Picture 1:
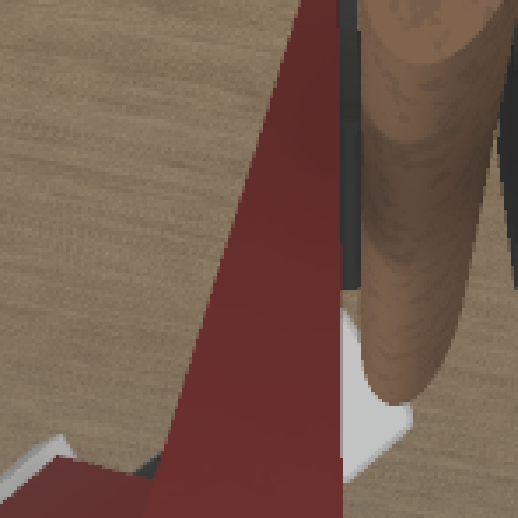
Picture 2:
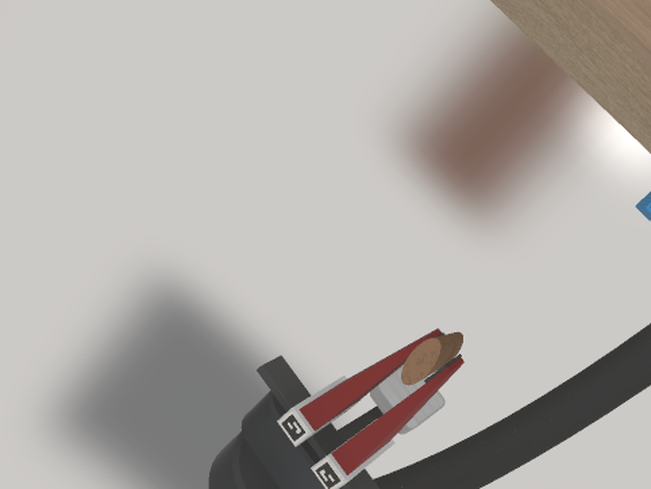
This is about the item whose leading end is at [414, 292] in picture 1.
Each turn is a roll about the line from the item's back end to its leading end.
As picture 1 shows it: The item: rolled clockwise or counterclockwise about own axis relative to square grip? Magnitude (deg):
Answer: 16° clockwise

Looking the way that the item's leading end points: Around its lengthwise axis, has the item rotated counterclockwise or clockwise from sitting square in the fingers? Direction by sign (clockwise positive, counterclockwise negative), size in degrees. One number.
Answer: 16

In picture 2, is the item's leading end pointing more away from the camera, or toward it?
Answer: toward
